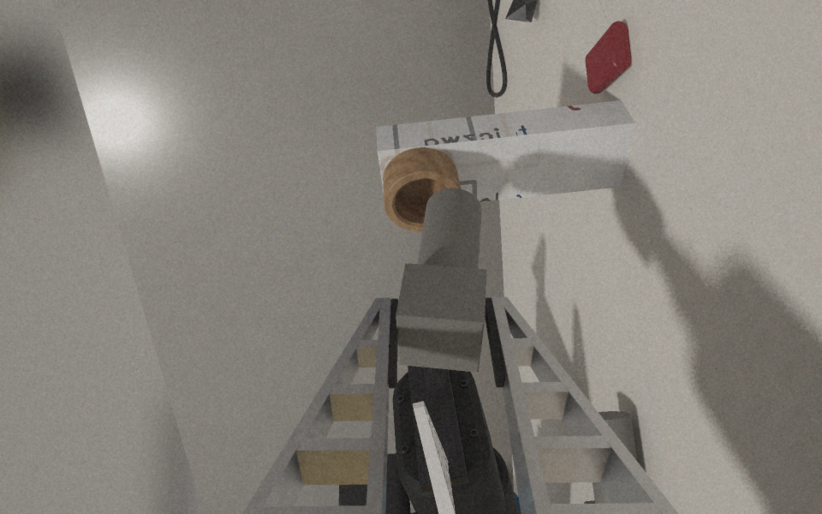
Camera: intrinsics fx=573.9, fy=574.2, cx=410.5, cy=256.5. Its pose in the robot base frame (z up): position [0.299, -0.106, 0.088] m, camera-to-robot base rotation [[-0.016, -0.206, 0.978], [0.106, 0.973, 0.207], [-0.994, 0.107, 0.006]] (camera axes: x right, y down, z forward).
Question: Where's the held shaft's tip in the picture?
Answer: (453,209)
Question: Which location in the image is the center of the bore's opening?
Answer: (423,203)
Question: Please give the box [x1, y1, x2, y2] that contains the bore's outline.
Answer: [394, 180, 452, 225]
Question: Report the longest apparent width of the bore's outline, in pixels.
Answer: 58 px
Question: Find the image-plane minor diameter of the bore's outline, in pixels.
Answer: 44 px
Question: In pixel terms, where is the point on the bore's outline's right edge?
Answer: (452,198)
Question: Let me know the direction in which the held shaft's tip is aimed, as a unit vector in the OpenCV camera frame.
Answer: [0.12, -0.72, 0.69]
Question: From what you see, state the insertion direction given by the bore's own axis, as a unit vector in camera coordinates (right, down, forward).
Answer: [-0.07, -0.71, 0.70]
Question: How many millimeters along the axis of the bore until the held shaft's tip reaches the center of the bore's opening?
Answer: 12 mm
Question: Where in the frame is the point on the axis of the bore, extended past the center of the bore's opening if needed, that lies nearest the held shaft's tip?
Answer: (426,224)
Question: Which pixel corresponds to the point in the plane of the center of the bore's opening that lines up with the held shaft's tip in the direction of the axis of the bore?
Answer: (449,188)
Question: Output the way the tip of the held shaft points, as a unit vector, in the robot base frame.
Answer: [0.82, -0.54, -0.19]
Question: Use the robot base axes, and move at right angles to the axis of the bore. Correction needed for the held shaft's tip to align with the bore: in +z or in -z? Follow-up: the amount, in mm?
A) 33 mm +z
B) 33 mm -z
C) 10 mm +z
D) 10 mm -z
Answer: C
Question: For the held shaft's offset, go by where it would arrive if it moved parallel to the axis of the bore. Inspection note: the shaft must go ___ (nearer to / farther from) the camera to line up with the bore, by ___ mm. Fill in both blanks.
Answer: Farther from, 5 mm
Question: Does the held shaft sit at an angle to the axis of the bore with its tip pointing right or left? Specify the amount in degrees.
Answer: right, 11 degrees
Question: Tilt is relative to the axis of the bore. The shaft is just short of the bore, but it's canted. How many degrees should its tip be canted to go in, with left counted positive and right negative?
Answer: +11°
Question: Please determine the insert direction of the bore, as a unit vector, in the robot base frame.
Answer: [0.84, -0.55, 0.00]
